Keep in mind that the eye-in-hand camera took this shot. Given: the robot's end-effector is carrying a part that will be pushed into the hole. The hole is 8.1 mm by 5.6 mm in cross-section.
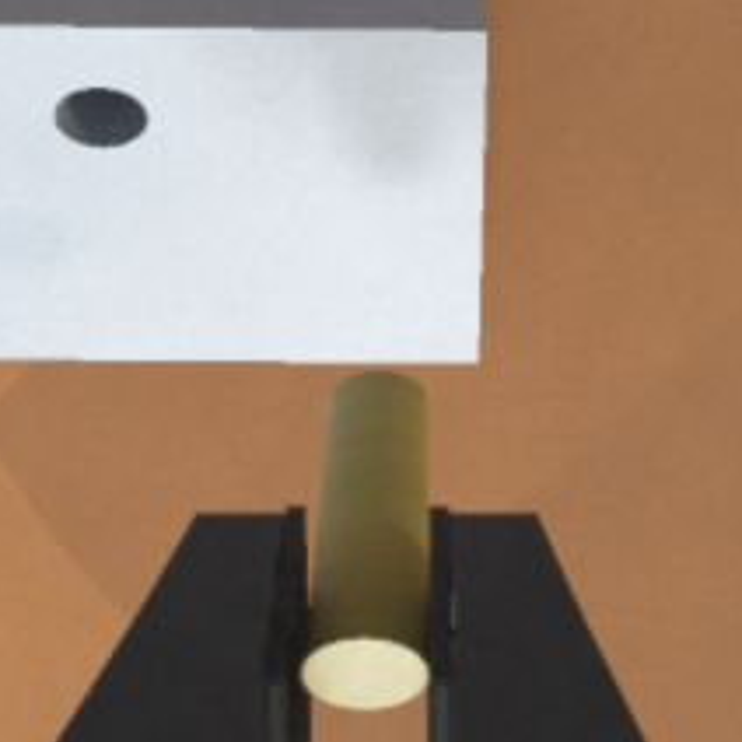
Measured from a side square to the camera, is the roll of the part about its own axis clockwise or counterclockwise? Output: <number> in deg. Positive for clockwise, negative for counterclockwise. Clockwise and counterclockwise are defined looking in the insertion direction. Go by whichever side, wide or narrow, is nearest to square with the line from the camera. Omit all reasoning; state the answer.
-3.1
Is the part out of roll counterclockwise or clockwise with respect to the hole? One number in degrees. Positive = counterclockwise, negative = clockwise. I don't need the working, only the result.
0.6
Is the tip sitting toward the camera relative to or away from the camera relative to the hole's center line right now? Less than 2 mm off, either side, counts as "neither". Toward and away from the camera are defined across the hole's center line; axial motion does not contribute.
away
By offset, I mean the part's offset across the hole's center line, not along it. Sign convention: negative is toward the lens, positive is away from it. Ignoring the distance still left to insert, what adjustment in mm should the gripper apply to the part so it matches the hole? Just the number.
-9.2
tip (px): [379, 400]
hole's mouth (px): [100, 117]
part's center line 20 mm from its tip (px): [371, 543]
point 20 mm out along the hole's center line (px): [63, 219]
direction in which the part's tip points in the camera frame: [0.01, -0.43, 0.90]
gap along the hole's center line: 22.8 mm
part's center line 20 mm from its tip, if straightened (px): [374, 549]
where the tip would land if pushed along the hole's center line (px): [383, 268]
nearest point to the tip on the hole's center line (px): [57, 235]
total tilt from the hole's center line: 1.4°
